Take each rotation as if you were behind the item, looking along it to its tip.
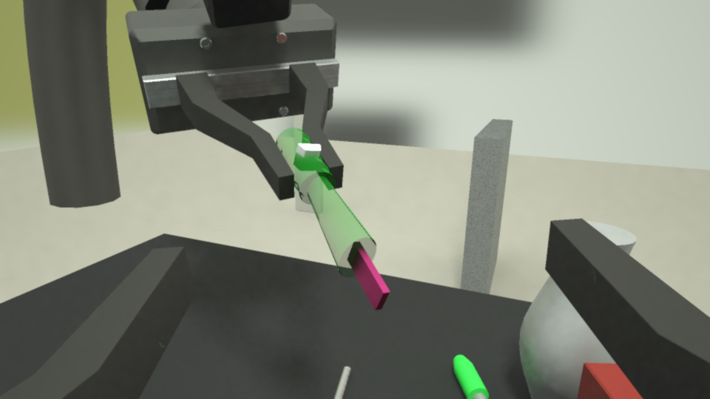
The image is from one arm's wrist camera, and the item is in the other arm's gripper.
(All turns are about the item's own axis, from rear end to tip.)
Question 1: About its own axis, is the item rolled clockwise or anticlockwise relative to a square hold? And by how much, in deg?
12 degrees anticlockwise
